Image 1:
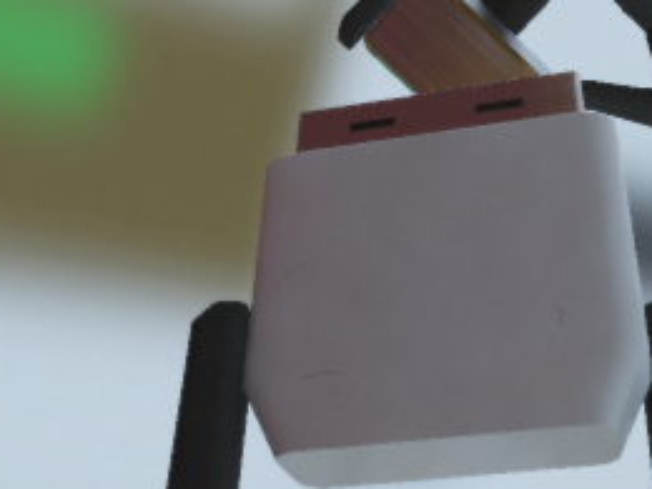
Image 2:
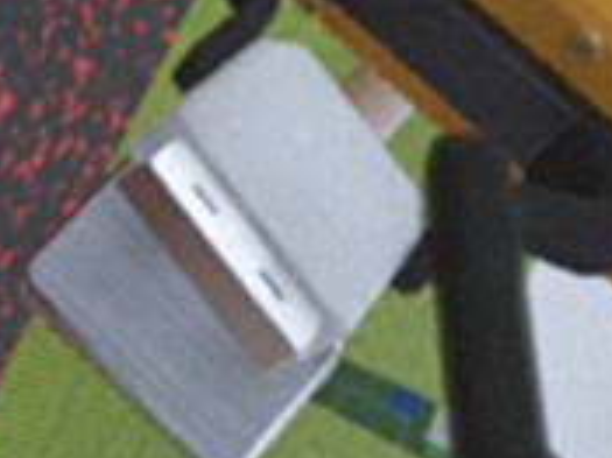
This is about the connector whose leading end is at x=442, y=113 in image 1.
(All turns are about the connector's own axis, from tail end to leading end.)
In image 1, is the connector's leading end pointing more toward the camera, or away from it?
Away
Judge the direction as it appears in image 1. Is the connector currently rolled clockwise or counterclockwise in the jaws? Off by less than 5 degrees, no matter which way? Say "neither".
Counterclockwise
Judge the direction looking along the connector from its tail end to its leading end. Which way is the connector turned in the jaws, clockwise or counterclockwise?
Counterclockwise
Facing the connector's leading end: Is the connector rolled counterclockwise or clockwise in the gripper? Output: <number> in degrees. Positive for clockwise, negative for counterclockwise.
12
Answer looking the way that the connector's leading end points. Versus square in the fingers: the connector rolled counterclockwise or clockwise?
Counterclockwise
